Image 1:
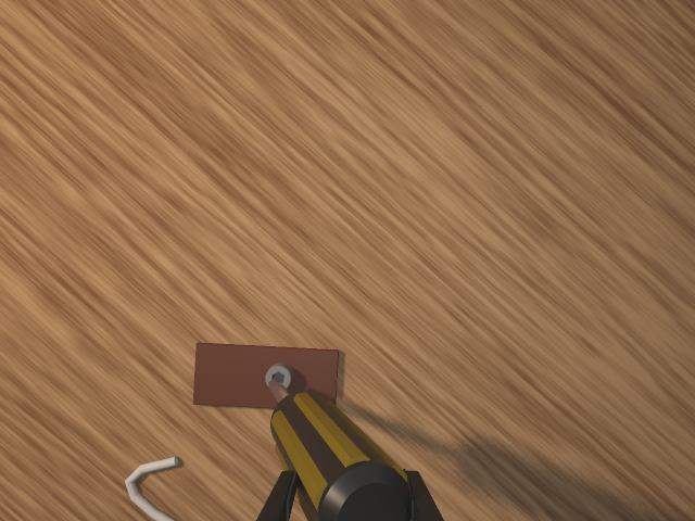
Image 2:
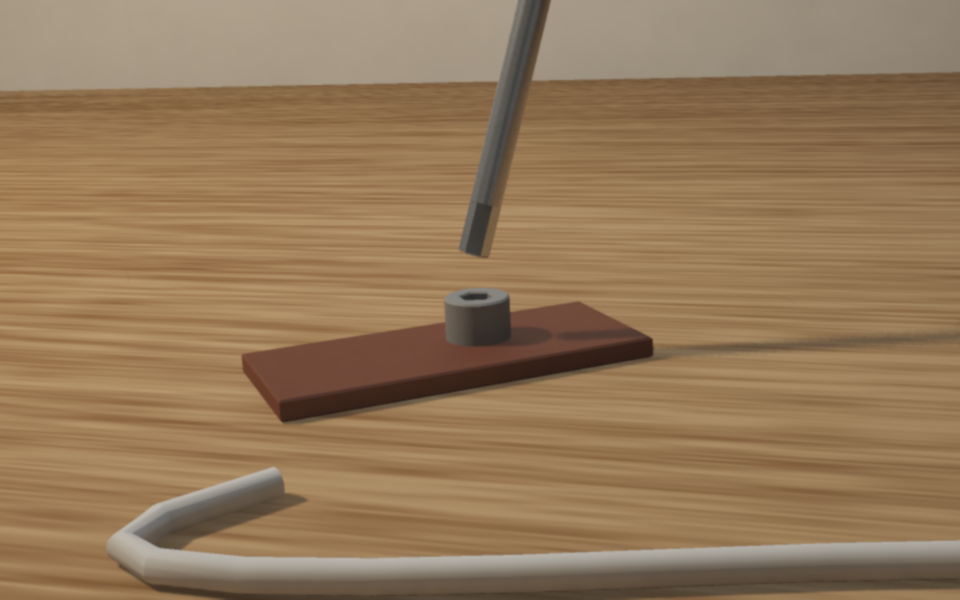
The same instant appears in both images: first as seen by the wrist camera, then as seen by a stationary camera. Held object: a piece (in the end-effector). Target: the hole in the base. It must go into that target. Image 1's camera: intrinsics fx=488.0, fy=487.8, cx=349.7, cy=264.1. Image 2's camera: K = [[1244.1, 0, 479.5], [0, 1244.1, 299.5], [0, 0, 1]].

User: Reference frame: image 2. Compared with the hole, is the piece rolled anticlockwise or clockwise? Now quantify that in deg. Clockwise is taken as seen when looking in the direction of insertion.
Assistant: 3° anticlockwise
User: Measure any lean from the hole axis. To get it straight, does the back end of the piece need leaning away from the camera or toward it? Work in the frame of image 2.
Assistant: Toward the camera
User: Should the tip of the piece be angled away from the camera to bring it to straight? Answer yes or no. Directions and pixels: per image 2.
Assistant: yes
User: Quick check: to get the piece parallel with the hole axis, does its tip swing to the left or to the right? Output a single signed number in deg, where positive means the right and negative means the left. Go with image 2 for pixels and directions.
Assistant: 16
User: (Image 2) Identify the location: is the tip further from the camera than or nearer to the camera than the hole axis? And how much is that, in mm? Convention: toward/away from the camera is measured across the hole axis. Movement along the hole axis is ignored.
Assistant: 0.8 mm nearer
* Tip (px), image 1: (274,384)
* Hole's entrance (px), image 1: (278,378)
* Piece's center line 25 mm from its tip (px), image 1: (283,397)
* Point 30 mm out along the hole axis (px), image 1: (267,395)
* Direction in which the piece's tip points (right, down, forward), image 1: [-0.31, 0.01, 0.95]
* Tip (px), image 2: (473,254)
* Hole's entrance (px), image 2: (476,295)
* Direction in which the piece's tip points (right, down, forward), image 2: [-0.23, 0.97, 0.12]
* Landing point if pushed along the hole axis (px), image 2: (475,296)
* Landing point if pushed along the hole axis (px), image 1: (277,380)
